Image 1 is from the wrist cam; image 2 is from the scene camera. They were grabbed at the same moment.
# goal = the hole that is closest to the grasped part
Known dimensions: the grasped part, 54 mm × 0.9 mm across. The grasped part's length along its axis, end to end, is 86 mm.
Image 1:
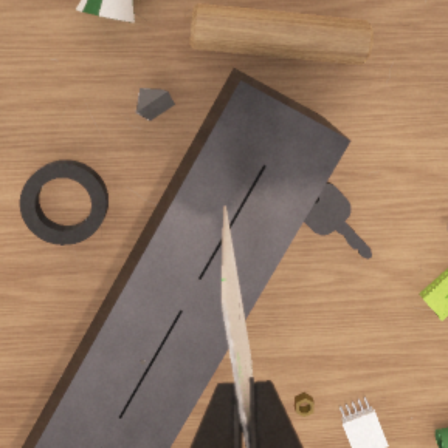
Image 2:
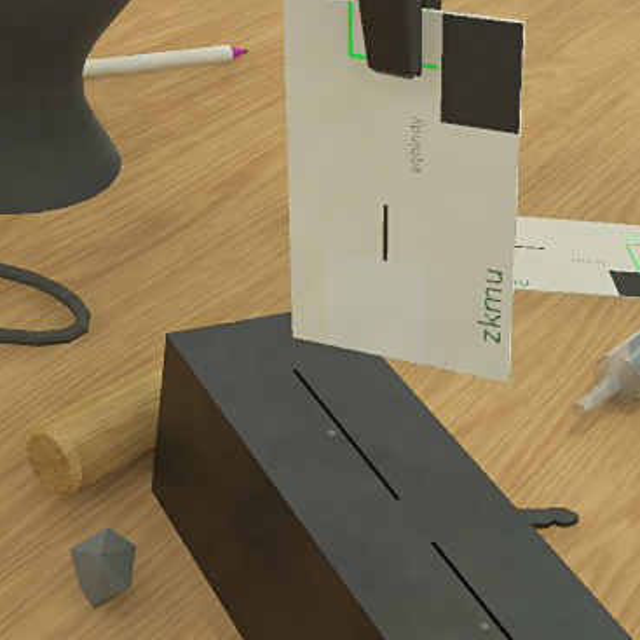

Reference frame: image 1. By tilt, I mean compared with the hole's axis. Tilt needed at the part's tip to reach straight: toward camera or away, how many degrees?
Toward, 9°
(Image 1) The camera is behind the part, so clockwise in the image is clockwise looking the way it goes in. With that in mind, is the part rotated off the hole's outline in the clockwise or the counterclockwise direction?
It's rotated off in the counterclockwise direction.
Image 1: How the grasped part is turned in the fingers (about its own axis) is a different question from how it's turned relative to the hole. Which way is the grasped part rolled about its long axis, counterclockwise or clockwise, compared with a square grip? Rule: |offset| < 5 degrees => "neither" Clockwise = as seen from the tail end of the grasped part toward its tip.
Counterclockwise
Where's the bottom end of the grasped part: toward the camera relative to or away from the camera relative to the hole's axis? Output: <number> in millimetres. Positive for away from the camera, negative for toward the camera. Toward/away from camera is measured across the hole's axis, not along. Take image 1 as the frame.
10.6
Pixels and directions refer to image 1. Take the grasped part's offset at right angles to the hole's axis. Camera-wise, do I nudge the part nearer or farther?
nearer
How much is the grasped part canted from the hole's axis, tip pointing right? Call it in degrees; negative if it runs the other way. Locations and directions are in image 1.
1
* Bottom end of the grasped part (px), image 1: (237, 280)
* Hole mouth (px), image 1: (231, 222)
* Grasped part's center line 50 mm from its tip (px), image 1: (241, 350)
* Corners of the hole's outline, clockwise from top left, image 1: (262, 166), (265, 168), (202, 277), (199, 276)
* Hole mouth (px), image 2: (343, 431)
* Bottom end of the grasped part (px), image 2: (398, 358)
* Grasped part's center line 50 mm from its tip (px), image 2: (399, 163)
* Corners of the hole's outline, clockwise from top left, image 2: (294, 372), (298, 371), (398, 496), (394, 497)
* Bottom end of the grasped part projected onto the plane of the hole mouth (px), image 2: (381, 448)
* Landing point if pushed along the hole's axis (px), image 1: (233, 248)
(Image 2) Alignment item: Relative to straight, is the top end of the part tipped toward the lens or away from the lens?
The top end is tipped 2° away from the lens.
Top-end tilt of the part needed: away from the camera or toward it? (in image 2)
The top end needs tilting 2° toward the camera.
